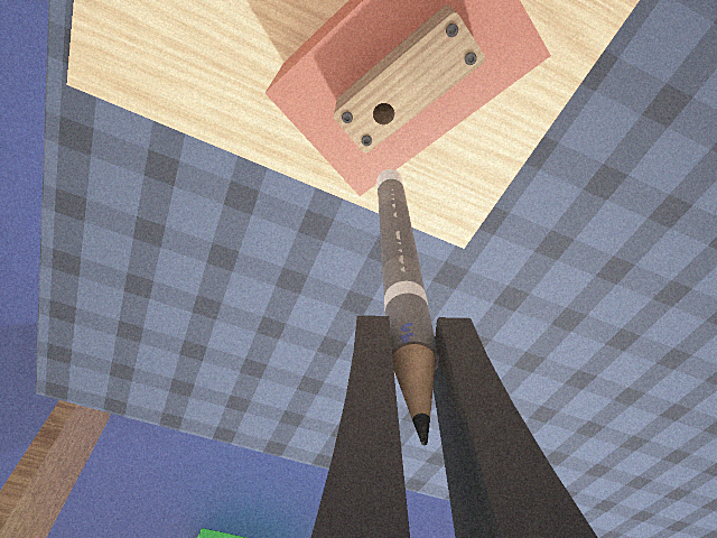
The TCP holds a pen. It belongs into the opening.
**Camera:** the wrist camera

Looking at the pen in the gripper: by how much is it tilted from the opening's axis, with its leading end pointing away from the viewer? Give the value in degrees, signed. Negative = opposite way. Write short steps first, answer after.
If it were straight, the pen would be seen about 26° from end-on
It's seen about 19° from end-on
Its tail end leans 26 - 19 = 7° toward the viewer, so its leading end points away from the viewer
Final answer: 7
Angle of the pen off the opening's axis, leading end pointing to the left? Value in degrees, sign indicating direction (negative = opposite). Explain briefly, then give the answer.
Leading end at (389, 180)
50 mm back along its center line: (396, 235)
If it were straight, that would be at (393, 254)
The difference has a component of 3.9 px to the right
At about 3.39 px/mm, that's 3.9 / 3.39 = 1.2 mm
Its tail end leans asin(1.2 / 50) = 1° that way, so its leading end points to the left
Final answer: 1
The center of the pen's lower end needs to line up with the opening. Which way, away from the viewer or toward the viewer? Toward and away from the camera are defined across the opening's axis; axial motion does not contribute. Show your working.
Leading end at (389, 180), opening at (383, 114)
Gap along the axis ≈ 60.7 mm
Pushed straight in, it lands at (386, 125)
Its miss has a component of 11.5 px away from the viewer
Scale that way ≈ 2.05 px/mm
Offset = 11.5 / 2.05 = 5.6 mm
Final answer: toward
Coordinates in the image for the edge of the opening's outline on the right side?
(394, 113)
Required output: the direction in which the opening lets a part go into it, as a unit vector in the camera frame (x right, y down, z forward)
[0.03, -0.59, 0.81]
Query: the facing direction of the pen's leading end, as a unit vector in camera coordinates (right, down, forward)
[0.01, -0.48, 0.88]
